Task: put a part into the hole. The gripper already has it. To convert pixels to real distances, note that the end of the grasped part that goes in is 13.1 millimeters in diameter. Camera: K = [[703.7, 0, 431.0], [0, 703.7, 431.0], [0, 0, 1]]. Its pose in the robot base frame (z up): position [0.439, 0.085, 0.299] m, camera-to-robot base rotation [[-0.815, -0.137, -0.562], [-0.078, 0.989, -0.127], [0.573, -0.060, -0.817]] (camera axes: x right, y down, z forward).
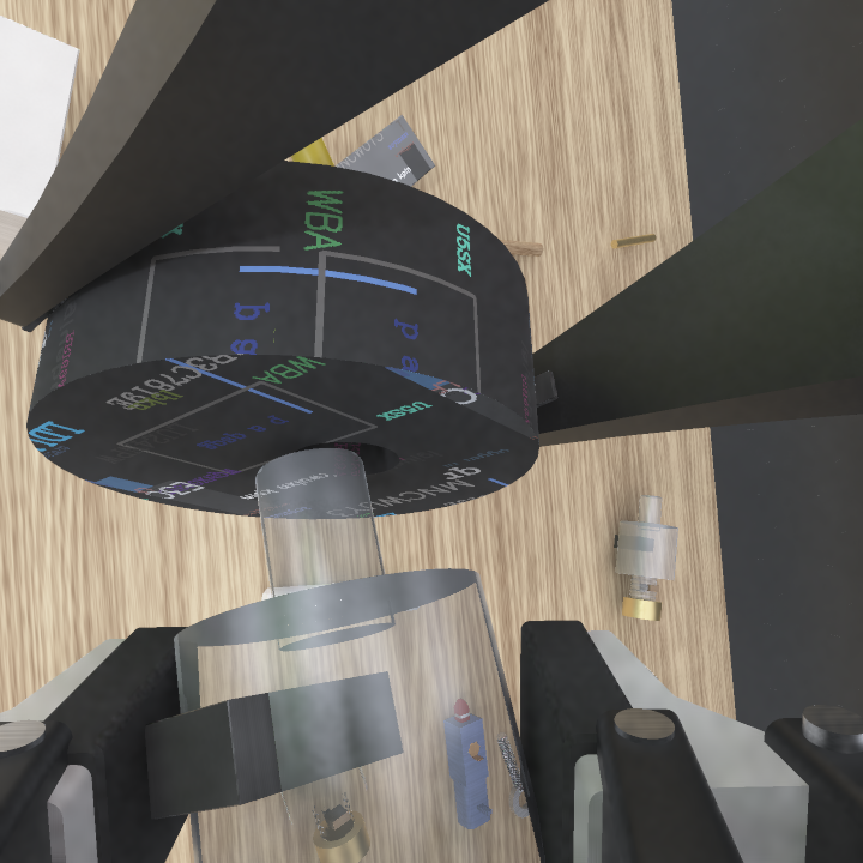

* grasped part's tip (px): (309, 467)
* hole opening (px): (346, 460)
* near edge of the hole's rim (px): (348, 442)
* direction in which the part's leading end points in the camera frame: [-0.22, -0.91, 0.35]
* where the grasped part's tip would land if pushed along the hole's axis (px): (309, 457)
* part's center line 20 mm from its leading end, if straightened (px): (301, 638)

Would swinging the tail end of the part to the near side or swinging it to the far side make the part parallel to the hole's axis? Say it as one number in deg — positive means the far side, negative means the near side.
2

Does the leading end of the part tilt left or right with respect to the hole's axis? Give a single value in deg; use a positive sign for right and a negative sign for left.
-12

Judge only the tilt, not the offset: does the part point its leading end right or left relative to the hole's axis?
left

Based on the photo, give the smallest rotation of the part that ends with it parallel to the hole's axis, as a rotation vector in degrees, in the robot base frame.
[-7, 3, -9]

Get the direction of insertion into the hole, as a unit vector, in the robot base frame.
[-0.06, -0.97, -0.24]

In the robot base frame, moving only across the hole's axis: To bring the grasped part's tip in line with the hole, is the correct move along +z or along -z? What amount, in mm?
1.3 mm +z

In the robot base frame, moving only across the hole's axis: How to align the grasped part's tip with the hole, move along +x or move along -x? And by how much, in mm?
4.4 mm -x

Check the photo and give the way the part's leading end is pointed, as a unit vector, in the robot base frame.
[0.11, -0.93, -0.35]

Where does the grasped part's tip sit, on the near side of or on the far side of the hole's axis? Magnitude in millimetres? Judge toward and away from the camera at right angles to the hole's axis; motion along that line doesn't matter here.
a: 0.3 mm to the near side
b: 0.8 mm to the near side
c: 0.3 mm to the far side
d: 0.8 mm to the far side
b
